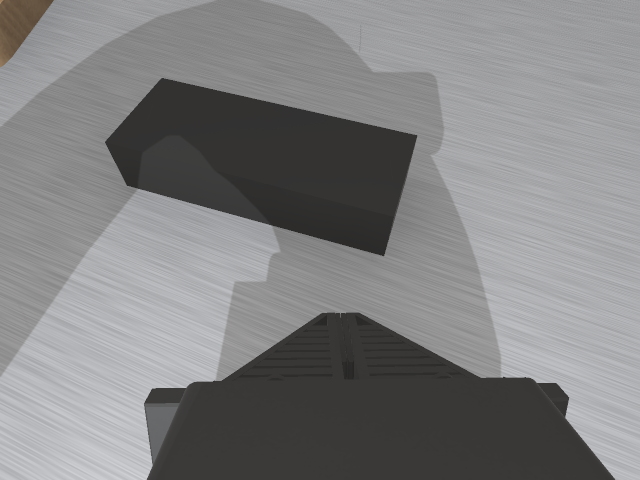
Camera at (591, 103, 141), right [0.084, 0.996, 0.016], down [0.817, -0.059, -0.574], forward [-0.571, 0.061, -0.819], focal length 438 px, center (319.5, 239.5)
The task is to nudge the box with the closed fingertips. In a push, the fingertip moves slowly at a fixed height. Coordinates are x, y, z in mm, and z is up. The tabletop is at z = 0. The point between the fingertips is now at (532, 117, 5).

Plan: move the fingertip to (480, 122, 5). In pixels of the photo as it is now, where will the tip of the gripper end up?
(338, 203)

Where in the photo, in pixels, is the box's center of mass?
(266, 161)

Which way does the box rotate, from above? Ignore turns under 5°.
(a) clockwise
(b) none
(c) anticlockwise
c

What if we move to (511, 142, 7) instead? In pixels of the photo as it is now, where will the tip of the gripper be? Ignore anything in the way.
(404, 265)

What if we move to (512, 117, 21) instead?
(336, 249)
